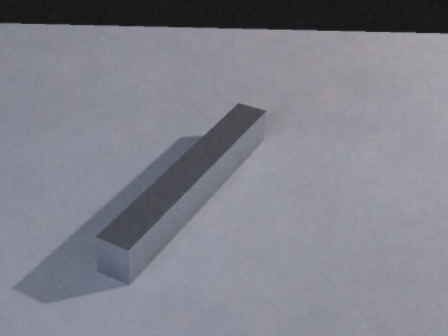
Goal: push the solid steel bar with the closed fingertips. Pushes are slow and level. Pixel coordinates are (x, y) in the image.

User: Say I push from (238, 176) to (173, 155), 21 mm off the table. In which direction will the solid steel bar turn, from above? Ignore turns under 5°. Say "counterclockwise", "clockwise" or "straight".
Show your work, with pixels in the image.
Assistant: In the image, it goes mostly left.
The center of mass is at (191, 182). Projected to the push's height, it's at (191, 175).
The push's line passes above the center of mass.
Pushing left, above the center of mass, turns it counterclockwise.
Answer: counterclockwise
